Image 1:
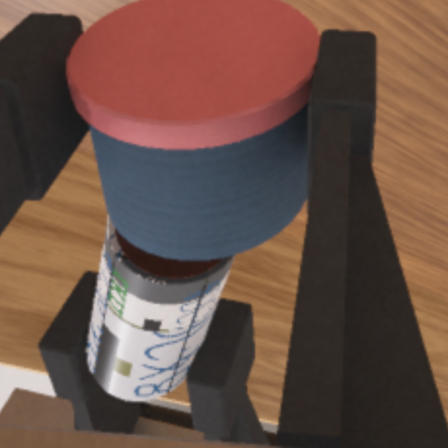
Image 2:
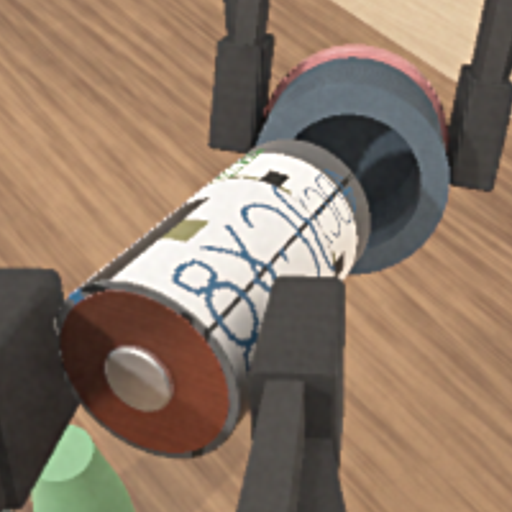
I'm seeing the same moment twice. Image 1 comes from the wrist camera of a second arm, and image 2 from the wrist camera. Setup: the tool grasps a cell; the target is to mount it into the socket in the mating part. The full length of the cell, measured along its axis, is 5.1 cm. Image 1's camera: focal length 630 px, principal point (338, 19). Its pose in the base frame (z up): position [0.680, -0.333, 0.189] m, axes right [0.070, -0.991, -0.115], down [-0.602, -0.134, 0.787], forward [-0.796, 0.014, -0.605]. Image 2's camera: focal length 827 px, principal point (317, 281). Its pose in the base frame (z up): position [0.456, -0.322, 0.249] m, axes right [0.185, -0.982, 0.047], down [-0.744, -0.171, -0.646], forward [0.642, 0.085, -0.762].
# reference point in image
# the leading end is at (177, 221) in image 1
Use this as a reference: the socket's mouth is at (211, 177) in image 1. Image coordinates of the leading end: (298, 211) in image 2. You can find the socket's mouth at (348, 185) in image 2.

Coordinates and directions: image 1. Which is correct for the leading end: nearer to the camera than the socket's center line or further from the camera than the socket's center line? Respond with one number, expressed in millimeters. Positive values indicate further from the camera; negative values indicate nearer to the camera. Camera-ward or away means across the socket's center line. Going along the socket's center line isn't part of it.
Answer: +3.6

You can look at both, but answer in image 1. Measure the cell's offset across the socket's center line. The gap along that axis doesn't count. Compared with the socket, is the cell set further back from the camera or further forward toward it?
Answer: Further back

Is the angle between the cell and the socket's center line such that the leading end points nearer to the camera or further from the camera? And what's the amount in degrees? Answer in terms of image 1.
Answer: nearer, 11°

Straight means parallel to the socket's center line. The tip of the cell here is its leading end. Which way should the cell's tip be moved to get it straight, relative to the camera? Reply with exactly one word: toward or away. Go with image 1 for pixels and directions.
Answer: away

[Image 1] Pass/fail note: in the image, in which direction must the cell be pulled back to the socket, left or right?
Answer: Right

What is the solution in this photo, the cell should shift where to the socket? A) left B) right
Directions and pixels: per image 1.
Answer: B

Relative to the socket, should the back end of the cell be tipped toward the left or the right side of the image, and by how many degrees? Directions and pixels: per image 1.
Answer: Toward the right side, 14 degrees

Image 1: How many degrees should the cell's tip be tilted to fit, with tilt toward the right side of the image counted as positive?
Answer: -14°
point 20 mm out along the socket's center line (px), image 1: (218, 251)
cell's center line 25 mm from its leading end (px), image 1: (159, 288)
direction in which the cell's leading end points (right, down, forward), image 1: [0.30, -0.77, -0.56]
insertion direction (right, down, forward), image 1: [0.03, -0.87, -0.50]
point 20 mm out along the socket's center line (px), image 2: (343, 228)
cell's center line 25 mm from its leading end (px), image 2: (233, 280)
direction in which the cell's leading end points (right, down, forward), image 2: [0.36, -0.47, 0.81]
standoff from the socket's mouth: 13.5 mm
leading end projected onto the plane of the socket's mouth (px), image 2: (305, 184)
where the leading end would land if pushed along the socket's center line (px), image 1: (170, 170)
